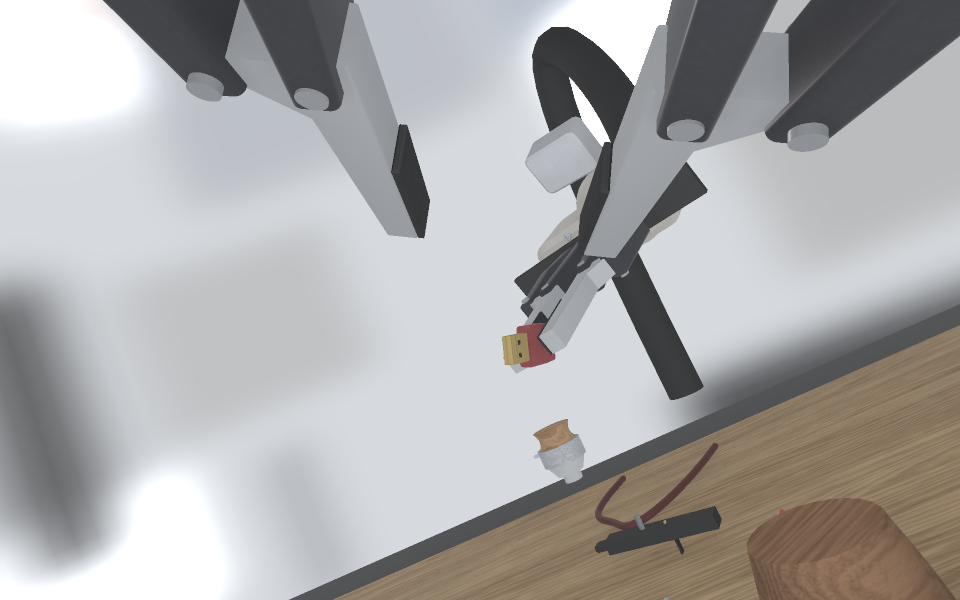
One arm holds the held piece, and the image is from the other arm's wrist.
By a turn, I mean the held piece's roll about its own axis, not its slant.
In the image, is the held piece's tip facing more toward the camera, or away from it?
Toward

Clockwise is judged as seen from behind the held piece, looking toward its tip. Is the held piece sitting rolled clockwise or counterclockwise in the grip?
Counterclockwise
